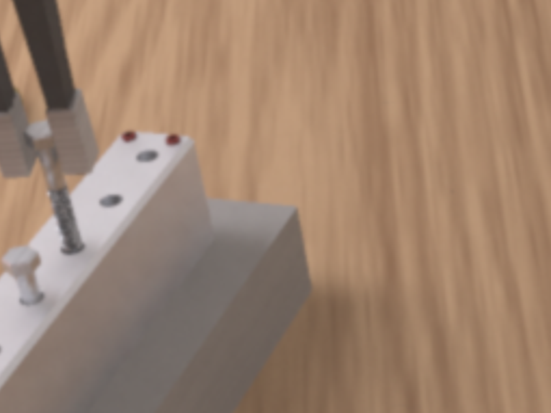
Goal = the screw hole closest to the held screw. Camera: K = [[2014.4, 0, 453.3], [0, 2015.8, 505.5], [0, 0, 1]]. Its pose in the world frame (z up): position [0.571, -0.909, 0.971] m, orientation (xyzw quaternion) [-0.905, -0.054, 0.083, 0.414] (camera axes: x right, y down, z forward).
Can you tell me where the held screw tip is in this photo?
[73, 246]
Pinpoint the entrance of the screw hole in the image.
[72, 247]
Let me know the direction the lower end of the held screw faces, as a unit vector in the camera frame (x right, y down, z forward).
[0.11, 0.76, 0.64]
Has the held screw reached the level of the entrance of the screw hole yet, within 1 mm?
Yes
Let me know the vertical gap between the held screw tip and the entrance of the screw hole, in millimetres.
0 mm
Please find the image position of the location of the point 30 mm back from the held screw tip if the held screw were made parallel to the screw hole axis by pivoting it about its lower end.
[49, 157]
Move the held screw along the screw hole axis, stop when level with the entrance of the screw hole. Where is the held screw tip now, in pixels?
[73, 246]
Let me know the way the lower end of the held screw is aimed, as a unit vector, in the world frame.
[0.00, 0.00, -1.00]
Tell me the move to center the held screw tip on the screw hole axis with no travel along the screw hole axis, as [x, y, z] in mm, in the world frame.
[0.1, -0.5, 0.0]
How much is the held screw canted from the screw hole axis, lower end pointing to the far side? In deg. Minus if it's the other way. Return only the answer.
0.0
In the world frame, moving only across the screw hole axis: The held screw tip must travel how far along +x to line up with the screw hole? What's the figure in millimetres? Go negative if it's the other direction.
0
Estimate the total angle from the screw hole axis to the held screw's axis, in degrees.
0.0°
